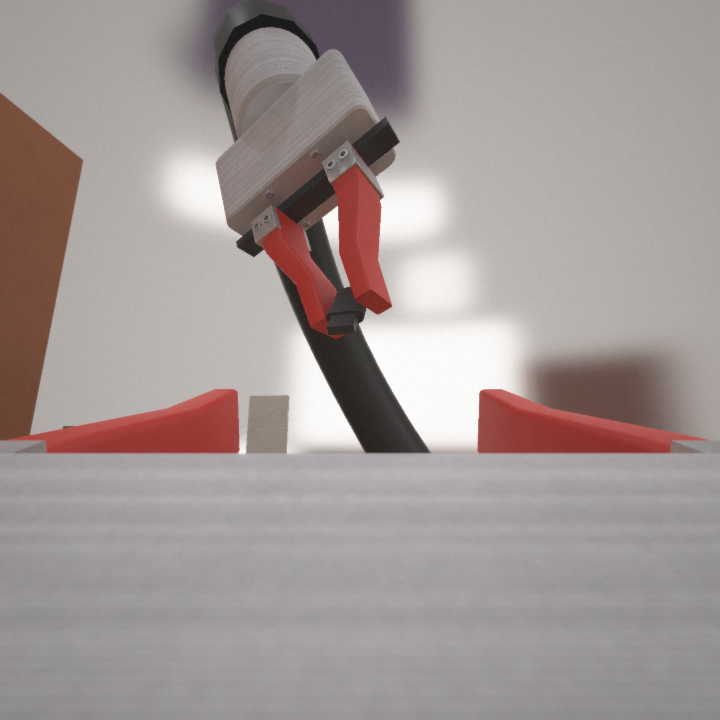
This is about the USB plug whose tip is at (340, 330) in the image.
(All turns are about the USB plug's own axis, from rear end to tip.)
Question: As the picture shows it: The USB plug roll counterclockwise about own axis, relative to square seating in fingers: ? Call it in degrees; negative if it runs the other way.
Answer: -25
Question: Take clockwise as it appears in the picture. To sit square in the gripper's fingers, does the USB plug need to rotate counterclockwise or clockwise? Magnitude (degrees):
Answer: 25 degrees counterclockwise
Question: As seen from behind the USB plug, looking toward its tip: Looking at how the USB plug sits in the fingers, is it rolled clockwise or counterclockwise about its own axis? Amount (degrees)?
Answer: 25 degrees counterclockwise
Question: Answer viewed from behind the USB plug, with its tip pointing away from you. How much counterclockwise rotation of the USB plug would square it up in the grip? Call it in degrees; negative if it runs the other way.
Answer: -25
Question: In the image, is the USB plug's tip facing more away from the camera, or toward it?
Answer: Toward
